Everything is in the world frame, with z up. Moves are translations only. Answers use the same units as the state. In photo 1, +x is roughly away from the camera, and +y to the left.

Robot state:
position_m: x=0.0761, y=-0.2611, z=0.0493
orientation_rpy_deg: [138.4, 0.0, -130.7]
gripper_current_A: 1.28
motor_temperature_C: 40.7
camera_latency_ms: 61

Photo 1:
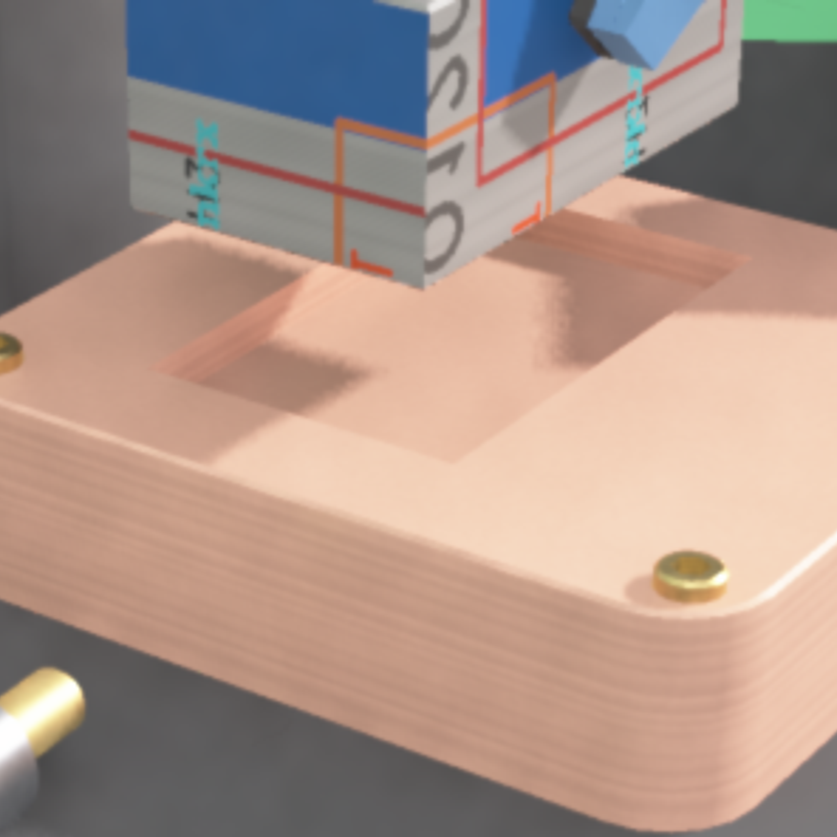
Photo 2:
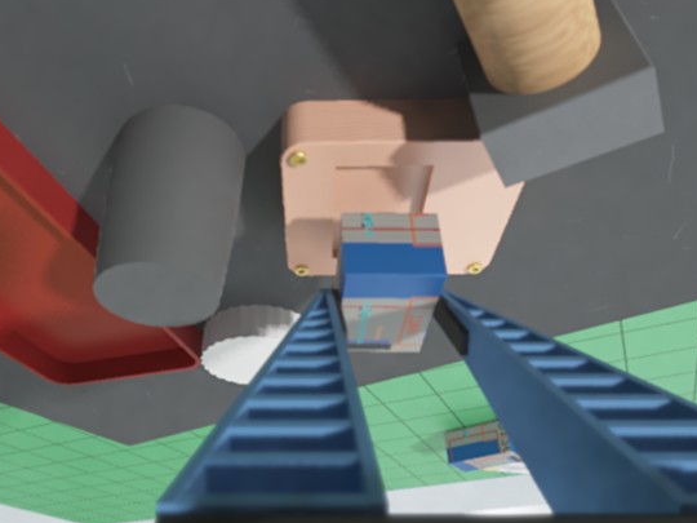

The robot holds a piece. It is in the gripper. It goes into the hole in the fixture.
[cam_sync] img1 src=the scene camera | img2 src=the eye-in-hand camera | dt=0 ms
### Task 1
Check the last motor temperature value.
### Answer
40.7 C
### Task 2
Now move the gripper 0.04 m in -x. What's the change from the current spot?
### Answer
x=-0.0400, y=0.0000, z=0.0000
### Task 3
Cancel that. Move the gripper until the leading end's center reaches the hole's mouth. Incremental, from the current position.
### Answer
x=0.0024, y=-0.0022, z=-0.0153
